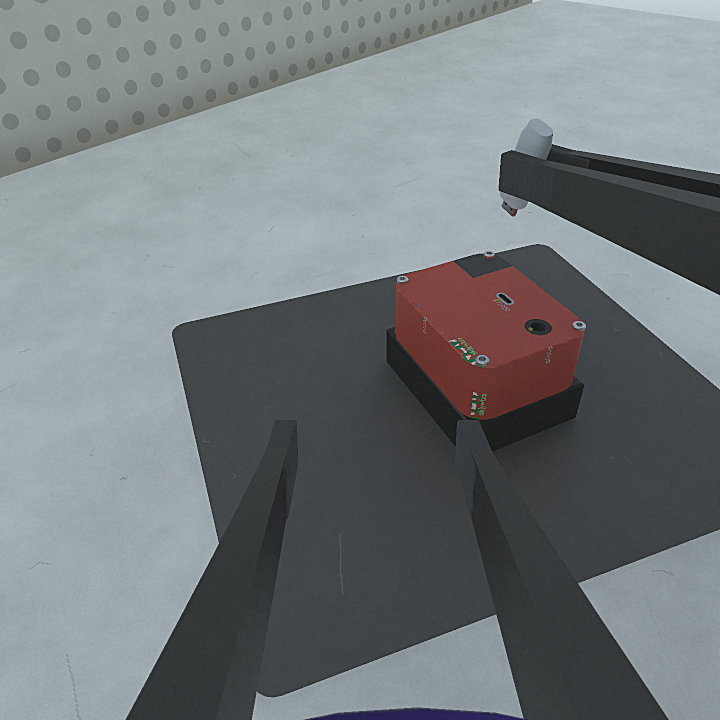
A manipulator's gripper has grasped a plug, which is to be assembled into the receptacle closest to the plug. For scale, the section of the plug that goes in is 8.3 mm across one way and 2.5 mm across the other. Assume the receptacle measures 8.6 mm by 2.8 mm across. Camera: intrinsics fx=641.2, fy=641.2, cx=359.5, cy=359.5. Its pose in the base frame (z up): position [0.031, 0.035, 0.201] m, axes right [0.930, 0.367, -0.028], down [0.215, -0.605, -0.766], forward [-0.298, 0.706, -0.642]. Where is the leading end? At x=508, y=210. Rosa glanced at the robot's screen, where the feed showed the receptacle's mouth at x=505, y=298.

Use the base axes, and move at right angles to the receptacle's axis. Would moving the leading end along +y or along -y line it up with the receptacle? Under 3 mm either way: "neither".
-y
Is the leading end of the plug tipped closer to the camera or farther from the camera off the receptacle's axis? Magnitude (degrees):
17.9 deg farther
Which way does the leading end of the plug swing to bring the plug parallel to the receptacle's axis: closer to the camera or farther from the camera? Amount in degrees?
17.9 deg closer
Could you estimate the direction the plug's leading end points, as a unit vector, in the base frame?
[-0.22, 0.28, -0.94]
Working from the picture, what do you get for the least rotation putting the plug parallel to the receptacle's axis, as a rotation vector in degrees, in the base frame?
[-16, -13, 0]
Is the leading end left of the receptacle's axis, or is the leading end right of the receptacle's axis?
left
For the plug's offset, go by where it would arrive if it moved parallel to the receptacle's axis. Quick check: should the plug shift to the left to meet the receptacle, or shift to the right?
It should shift to the right.
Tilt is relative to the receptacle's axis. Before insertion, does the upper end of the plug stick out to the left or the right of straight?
right
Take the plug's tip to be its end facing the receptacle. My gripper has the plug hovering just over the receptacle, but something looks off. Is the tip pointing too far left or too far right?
Too far left.
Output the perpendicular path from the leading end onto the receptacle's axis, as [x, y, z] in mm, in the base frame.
[4.4, -4.6, 0.0]
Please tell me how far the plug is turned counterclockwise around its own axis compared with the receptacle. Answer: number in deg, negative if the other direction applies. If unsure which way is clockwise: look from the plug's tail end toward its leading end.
11.2
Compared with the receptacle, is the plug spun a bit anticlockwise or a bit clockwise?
anticlockwise
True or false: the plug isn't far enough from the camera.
False
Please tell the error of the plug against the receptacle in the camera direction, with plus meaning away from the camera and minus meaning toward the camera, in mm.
+5.2 mm
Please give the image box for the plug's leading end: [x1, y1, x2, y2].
[501, 204, 515, 217]
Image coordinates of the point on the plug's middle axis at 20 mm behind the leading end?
x=521, y=176
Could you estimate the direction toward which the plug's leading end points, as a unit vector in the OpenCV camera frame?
[-0.07, 0.50, 0.86]
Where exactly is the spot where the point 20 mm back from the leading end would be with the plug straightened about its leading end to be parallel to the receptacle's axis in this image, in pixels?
x=514, y=167
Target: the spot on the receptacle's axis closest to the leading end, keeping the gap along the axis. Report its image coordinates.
x=516, y=216
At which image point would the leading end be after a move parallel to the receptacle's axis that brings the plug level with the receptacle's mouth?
x=497, y=291
